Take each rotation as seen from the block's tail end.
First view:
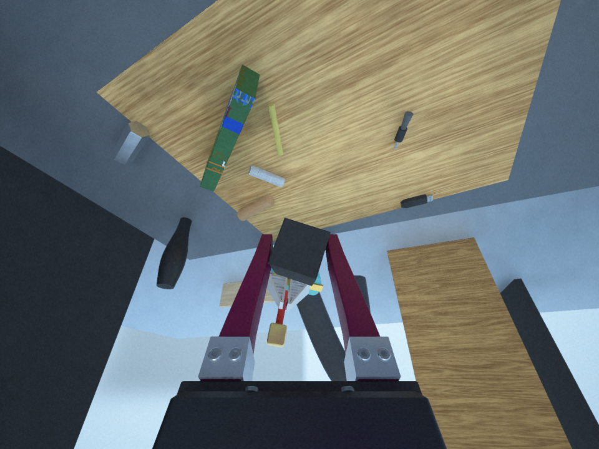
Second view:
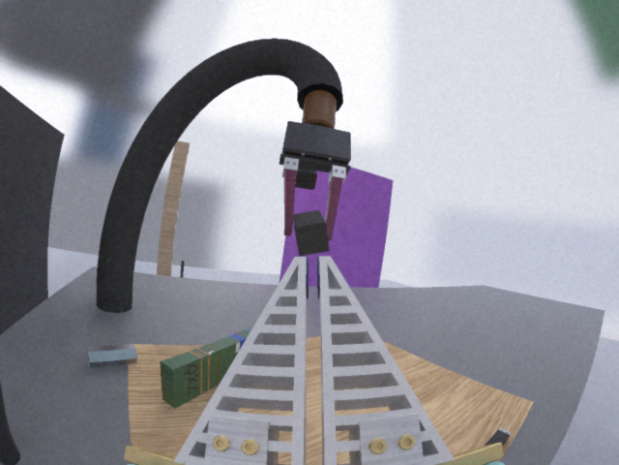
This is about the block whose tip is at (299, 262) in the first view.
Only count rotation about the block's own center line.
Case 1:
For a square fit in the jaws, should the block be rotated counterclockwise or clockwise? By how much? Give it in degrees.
counterclockwise, 18°

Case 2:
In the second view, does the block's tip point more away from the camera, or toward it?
toward

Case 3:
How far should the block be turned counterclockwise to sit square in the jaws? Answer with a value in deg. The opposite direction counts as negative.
+18
